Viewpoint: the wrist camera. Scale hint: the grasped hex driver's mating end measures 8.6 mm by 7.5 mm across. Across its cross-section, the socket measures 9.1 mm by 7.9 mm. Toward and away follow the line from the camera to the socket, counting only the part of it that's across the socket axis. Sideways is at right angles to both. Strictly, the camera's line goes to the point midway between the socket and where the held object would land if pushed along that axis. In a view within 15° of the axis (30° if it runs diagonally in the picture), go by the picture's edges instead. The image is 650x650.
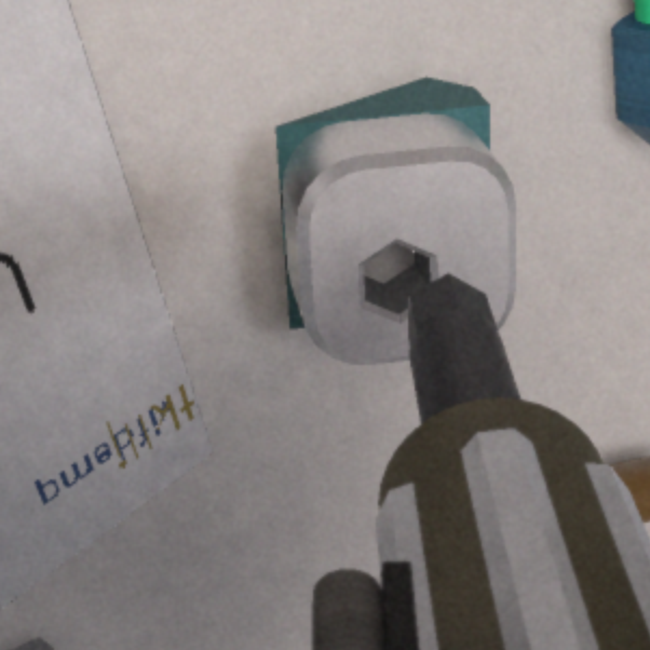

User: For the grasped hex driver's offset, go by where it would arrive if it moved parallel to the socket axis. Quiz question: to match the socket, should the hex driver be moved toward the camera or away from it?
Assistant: Away from it
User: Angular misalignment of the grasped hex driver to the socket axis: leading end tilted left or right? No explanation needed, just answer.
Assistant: right
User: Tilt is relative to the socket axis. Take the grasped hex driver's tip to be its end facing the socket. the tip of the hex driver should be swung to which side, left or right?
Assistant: left
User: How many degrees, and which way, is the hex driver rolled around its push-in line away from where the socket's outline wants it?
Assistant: 3.8° clockwise.
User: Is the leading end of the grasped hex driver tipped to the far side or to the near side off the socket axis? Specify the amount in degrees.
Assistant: far side, 5.3°
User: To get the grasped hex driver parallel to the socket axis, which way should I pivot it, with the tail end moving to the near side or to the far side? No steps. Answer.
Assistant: far side
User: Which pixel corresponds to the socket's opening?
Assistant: (398, 281)
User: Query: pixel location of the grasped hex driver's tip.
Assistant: (446, 312)
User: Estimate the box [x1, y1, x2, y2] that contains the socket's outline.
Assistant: [364, 247, 432, 315]
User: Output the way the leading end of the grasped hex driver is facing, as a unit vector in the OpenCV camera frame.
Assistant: [0.00, -0.41, 0.91]
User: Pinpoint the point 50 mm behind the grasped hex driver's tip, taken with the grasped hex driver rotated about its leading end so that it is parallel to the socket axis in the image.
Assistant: (606, 604)
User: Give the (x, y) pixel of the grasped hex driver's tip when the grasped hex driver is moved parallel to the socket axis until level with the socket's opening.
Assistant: (394, 218)
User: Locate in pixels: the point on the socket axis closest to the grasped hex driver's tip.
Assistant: (450, 384)
